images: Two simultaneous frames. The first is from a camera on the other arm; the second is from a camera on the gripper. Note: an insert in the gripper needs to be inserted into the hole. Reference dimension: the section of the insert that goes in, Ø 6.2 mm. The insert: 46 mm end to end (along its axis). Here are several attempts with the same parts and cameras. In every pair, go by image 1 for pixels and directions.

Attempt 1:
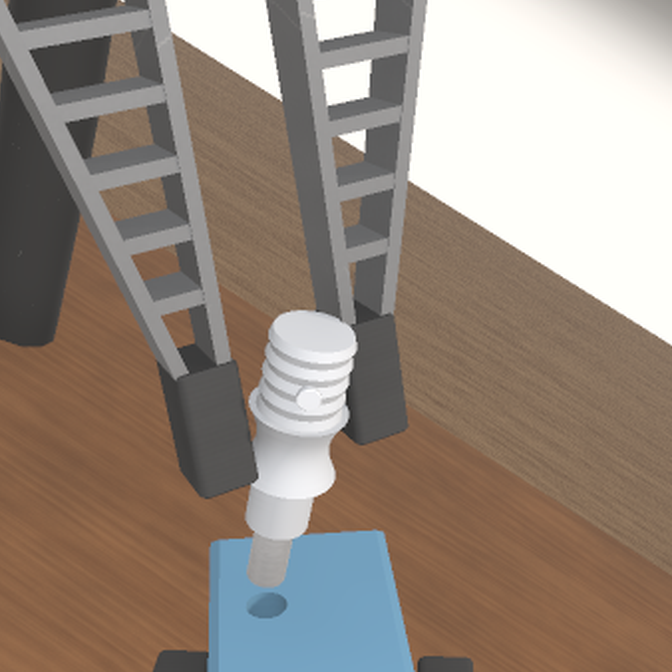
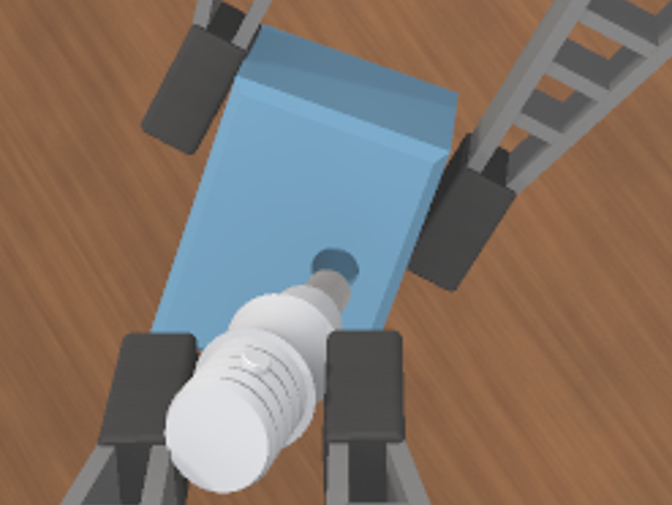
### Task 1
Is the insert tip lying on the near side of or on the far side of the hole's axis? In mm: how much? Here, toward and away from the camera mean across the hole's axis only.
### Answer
0 mm
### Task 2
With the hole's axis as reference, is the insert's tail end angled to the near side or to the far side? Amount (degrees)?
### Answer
near side, 5 degrees

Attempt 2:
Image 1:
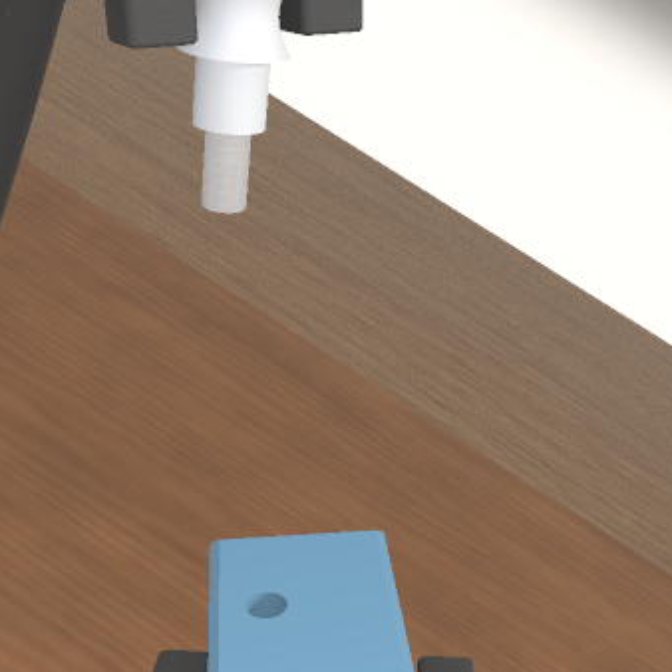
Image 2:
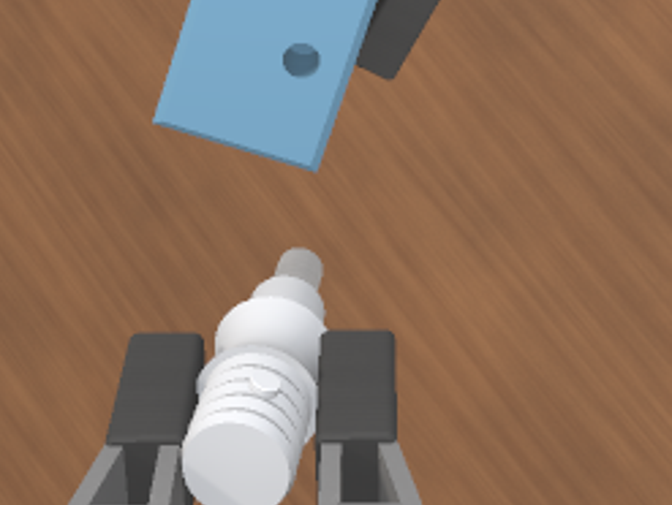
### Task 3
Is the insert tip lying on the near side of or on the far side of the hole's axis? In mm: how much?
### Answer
far side, 2 mm
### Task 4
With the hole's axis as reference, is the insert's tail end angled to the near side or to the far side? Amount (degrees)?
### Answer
far side, 1 degree
